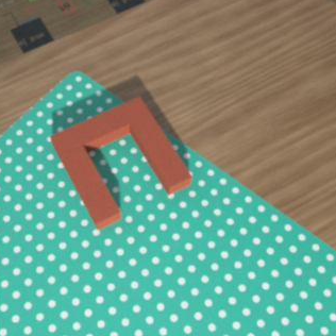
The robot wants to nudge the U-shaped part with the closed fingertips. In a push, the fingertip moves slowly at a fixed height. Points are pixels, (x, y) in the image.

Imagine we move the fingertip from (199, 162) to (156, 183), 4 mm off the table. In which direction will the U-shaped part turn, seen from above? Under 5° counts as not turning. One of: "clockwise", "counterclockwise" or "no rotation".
clockwise
